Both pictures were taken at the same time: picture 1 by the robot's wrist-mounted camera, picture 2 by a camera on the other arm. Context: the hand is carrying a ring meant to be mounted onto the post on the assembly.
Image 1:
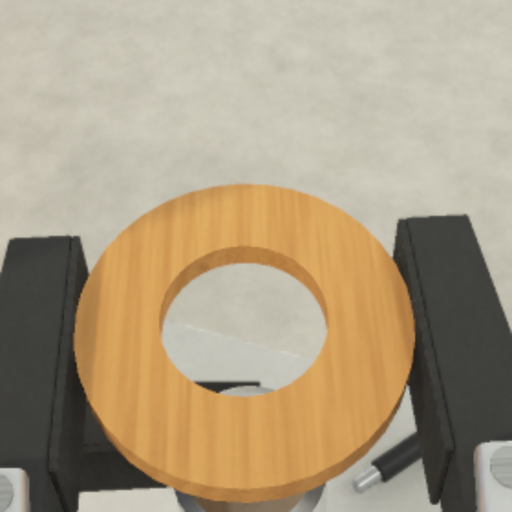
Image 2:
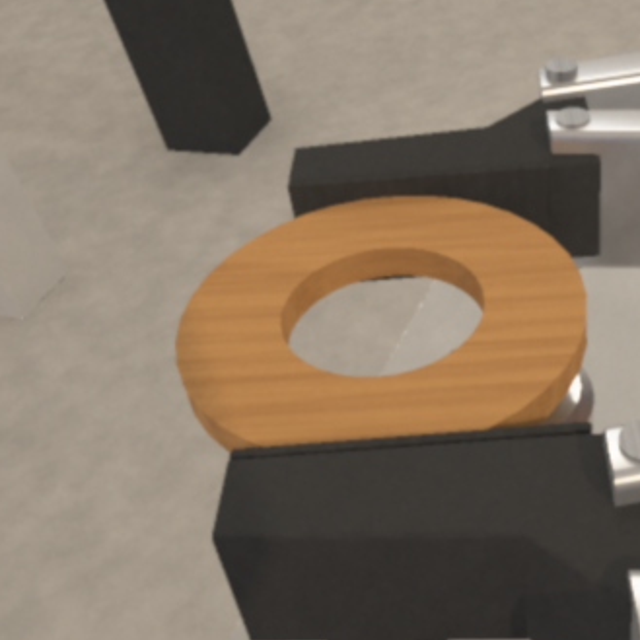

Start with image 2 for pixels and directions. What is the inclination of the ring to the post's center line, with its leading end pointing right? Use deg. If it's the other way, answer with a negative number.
1
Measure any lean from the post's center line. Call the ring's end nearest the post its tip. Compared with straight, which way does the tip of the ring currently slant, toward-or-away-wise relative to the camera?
Toward the camera
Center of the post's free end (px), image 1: x=248, y=455
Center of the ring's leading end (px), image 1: x=244, y=332
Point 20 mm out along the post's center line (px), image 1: x=238, y=384
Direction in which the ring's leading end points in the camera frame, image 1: [0.03, 0.73, 0.68]
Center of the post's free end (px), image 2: x=505, y=385
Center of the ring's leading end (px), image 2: x=387, y=335
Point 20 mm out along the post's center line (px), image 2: x=500, y=250
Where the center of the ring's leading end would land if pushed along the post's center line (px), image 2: x=395, y=388
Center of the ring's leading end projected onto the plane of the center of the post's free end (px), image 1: x=247, y=363
